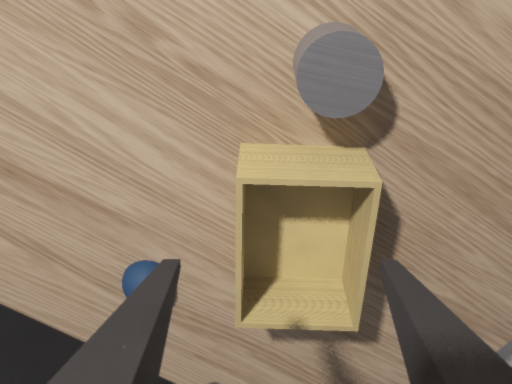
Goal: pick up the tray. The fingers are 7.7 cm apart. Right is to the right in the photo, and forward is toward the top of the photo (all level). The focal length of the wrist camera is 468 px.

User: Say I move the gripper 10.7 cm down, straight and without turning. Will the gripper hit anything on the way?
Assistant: No

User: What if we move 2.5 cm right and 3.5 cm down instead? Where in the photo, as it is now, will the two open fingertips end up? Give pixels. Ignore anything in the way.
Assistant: (248, 217) and (418, 217)

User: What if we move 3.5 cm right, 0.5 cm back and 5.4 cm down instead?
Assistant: (269, 206) and (425, 207)
